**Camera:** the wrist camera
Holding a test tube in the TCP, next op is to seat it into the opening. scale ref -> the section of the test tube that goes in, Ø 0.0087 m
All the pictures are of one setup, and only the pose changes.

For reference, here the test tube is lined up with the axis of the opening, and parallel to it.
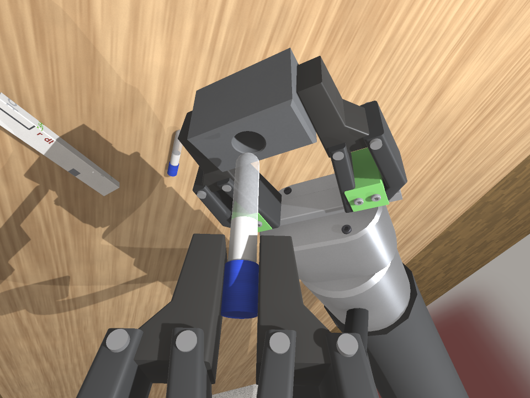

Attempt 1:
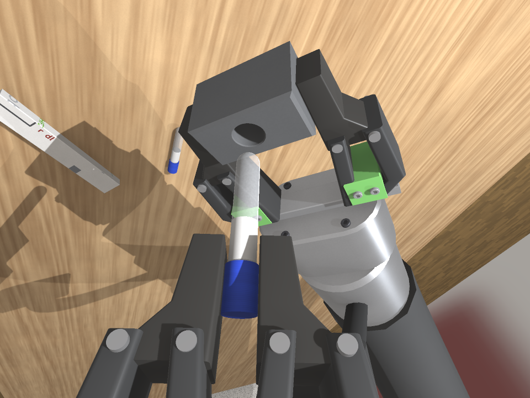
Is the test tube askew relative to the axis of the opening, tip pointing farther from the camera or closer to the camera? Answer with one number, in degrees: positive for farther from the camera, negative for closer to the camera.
0

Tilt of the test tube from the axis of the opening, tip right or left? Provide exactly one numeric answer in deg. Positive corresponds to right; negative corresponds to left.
0
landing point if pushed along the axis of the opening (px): (249,136)

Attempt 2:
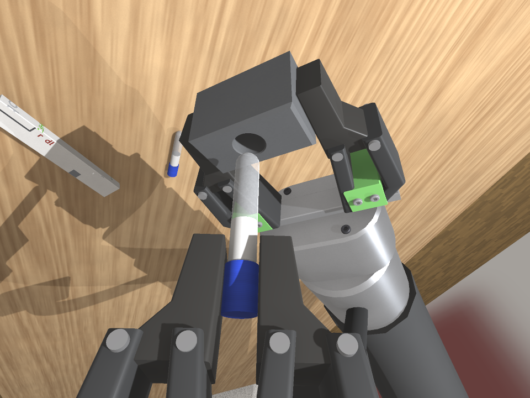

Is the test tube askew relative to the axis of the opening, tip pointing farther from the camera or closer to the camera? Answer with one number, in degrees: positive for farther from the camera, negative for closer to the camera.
0

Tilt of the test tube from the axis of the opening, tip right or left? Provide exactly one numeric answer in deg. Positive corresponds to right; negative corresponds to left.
0
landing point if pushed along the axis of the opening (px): (248,142)

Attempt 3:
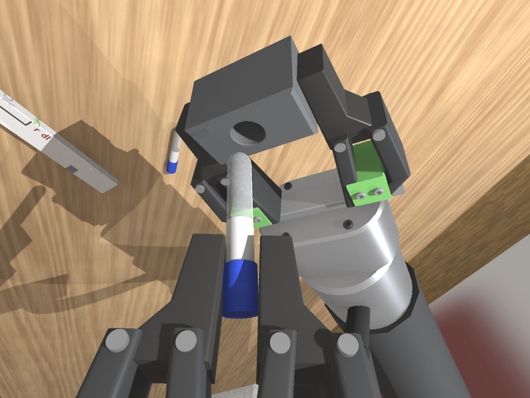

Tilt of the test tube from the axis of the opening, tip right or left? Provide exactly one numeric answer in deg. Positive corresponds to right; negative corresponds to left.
-4
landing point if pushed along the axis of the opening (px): (240,141)

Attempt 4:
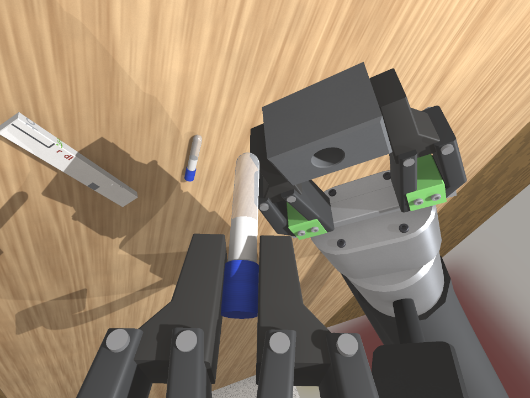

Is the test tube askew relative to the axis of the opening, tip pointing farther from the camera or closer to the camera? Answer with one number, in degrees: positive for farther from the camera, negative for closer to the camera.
3

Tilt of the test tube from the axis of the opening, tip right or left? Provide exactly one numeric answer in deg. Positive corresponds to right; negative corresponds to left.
5
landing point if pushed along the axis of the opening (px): (248,154)

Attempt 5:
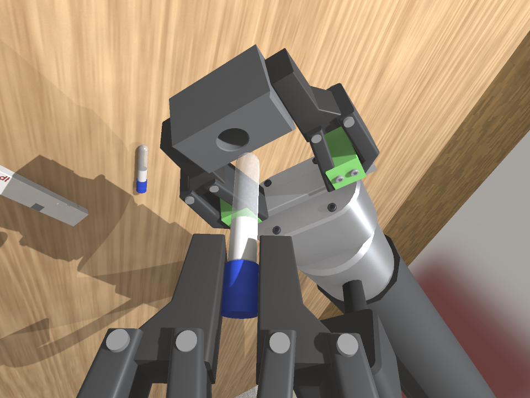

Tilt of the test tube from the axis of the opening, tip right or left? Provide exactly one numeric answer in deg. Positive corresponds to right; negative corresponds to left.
12
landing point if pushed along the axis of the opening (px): (243,133)

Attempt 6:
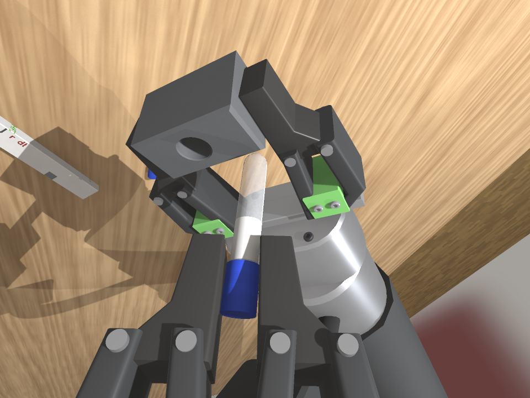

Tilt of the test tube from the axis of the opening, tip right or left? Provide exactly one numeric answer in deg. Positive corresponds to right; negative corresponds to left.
3
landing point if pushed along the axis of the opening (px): (256,154)

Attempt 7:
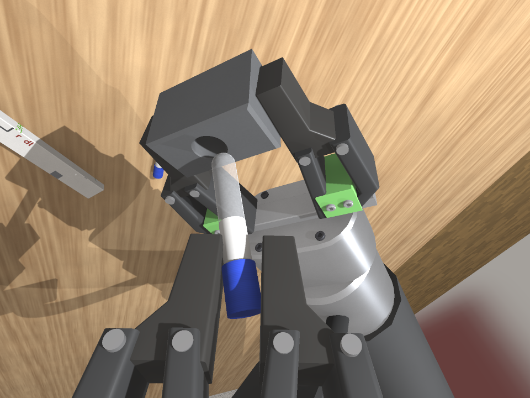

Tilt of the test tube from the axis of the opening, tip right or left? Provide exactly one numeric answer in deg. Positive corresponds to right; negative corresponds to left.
-11
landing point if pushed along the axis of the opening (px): (222,152)
